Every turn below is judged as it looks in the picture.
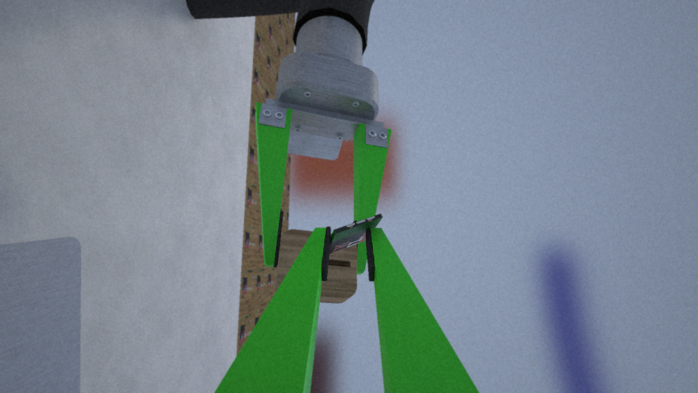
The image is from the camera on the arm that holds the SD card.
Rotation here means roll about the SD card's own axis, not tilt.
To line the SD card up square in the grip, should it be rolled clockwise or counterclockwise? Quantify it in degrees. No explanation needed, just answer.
clockwise, 24°
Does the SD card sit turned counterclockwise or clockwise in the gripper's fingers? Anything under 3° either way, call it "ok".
counterclockwise
